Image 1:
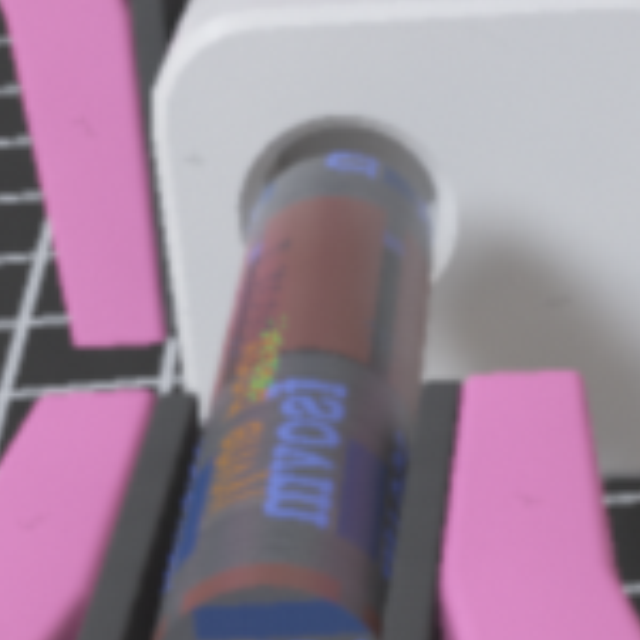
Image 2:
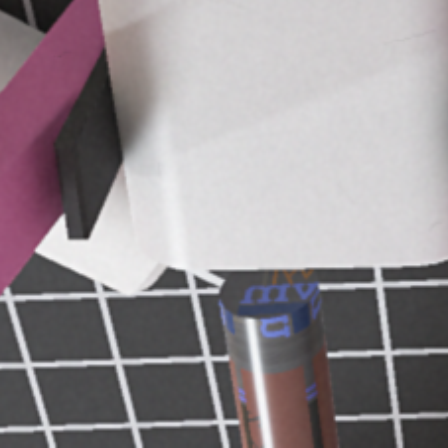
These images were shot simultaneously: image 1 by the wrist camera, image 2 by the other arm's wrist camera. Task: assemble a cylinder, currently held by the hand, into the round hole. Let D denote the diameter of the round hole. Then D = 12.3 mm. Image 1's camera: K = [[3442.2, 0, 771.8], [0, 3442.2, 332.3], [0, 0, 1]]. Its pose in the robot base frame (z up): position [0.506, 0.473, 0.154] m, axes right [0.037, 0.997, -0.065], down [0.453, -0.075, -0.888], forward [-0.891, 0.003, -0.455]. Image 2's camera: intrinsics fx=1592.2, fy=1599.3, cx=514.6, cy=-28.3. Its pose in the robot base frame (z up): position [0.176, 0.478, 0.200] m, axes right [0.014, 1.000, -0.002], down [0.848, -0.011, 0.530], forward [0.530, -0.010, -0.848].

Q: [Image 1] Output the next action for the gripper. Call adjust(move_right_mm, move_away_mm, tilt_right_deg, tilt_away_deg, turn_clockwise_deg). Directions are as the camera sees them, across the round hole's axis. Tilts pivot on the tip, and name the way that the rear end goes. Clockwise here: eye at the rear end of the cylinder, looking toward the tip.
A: adjust(0.0, 2.8, -1, 2, 0)

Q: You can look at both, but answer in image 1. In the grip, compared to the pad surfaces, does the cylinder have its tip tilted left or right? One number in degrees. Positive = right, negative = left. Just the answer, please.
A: -2
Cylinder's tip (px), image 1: (342, 241)
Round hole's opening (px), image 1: (347, 217)
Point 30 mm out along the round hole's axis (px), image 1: (306, 397)
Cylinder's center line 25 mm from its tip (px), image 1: (318, 390)
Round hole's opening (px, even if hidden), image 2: (256, 195)
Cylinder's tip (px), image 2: (268, 287)
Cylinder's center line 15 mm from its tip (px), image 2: (282, 386)
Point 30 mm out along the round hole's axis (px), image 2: (277, 392)
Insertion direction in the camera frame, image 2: [-0.01, -0.88, -0.47]
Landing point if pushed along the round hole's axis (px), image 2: (260, 208)
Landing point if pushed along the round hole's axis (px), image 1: (356, 179)

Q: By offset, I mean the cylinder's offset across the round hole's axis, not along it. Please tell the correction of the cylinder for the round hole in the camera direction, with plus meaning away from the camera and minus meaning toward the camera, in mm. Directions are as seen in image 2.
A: +3 mm

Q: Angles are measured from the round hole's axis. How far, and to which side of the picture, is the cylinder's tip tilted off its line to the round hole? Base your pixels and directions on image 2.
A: 2° to the left

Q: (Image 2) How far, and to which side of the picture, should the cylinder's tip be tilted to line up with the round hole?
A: 2° to the right
